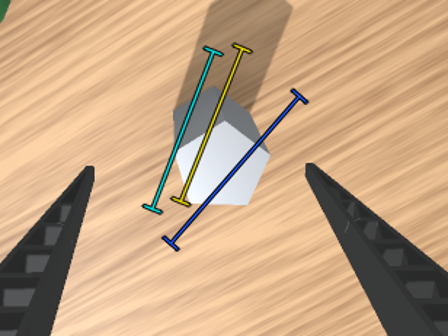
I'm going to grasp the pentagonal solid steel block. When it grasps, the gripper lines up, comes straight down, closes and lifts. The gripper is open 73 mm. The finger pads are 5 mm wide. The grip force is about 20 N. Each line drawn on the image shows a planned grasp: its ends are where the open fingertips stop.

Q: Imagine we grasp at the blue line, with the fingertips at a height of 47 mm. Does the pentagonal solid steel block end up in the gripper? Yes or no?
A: No
